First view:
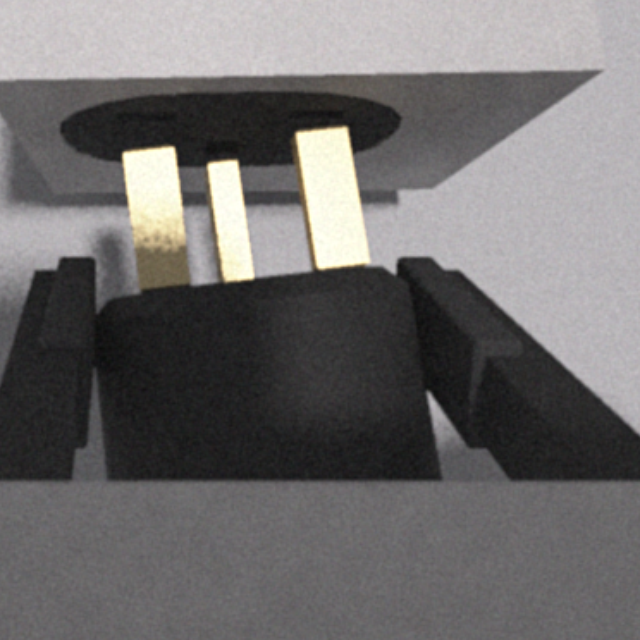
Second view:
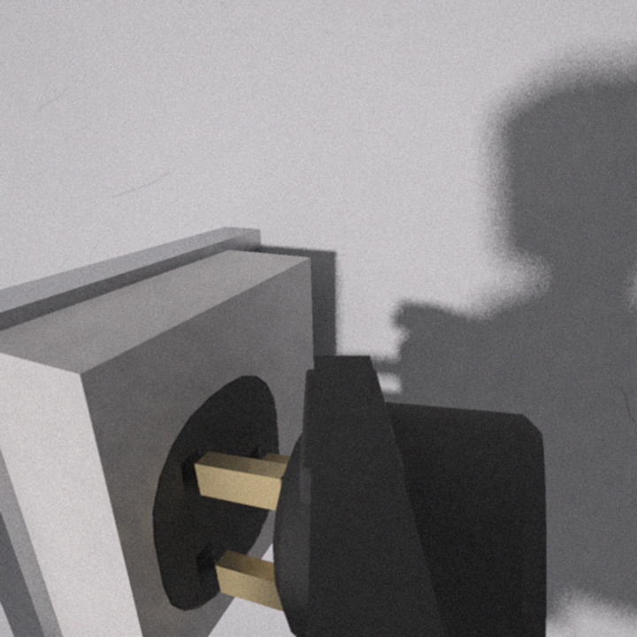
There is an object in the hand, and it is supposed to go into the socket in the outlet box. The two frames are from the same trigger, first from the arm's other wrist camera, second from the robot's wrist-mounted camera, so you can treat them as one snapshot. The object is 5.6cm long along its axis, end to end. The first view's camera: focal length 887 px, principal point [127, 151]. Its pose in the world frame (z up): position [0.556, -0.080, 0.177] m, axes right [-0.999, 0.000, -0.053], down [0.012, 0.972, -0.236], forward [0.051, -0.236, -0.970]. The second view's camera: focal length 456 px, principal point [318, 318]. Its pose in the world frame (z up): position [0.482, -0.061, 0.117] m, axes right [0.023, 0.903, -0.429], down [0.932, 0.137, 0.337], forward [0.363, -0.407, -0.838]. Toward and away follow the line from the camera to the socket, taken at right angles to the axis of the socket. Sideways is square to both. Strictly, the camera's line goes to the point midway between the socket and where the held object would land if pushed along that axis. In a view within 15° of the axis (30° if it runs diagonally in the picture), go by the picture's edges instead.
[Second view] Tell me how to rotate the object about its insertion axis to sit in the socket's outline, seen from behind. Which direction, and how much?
Counterclockwise, 3.0 degrees

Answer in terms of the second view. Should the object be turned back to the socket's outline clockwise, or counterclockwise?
counterclockwise

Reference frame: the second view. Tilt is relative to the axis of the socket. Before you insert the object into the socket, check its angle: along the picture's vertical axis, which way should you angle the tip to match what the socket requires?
Up
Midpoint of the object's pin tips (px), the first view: [224, 154]
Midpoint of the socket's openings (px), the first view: [226, 135]
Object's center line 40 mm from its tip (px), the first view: [267, 454]
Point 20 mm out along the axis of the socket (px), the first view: [230, 280]
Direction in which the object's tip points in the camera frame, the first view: [-0.12, -0.97, 0.20]
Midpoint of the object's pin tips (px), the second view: [240, 491]
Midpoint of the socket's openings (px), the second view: [229, 487]
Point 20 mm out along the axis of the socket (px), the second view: [315, 517]
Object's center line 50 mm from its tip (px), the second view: [501, 543]
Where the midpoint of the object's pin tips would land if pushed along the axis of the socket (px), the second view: [229, 488]
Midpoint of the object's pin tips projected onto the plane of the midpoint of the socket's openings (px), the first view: [224, 136]

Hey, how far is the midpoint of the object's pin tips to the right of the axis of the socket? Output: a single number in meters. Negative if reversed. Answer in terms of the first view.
-0.0003

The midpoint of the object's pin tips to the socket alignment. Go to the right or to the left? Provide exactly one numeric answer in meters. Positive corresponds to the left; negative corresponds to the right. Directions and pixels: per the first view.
-0.0003
